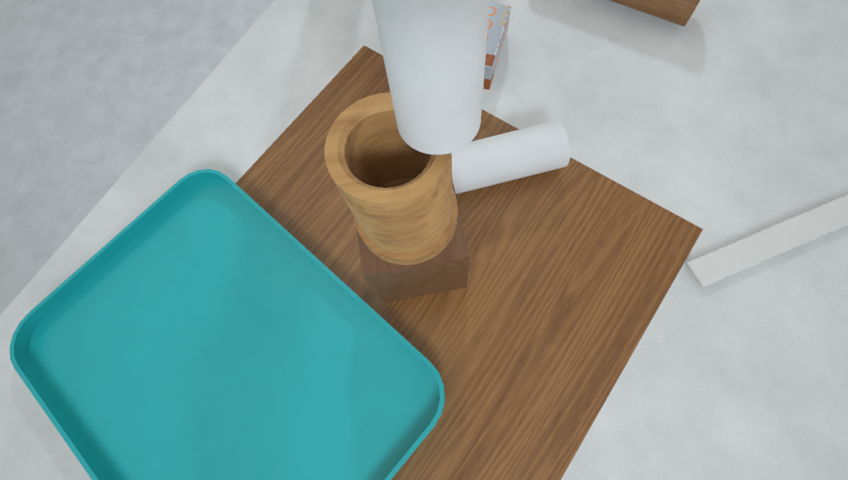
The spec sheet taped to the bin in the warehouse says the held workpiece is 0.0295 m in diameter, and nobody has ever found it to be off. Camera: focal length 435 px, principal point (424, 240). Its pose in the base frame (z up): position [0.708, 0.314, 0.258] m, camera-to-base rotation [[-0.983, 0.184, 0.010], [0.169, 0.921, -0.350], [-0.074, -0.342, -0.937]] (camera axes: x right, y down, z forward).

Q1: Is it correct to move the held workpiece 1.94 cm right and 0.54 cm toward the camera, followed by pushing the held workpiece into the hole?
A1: No. That move goes the wrong way. Swing the held workpiece's upper end 3° toward the camera, pivoting on its lower end. Shift the held workpiece 1.94 cm left and 0.54 cm toward the camera. Then push it straight in.

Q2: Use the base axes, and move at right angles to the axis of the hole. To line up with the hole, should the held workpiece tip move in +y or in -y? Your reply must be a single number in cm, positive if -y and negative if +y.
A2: -0.51

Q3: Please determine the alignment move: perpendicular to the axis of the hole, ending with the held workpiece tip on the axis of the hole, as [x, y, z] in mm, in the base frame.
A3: [19.5, 5.1, 0.0]

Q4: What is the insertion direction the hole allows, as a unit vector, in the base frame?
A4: [0.00, 0.00, -1.00]

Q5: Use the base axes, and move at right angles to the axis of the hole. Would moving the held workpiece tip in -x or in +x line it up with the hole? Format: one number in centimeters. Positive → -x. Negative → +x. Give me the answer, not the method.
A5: -1.95

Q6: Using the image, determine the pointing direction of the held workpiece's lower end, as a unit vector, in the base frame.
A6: [0.01, 0.05, -1.00]
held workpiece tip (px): (438, 119)
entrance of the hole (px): (387, 144)
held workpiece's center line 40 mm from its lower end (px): (432, 23)
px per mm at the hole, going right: 2.8
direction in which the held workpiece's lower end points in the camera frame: [0.07, 0.39, 0.92]
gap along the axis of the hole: 0.19 cm
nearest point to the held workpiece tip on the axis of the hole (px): (386, 141)
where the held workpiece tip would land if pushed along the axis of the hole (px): (438, 122)
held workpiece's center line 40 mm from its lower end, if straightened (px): (432, 29)
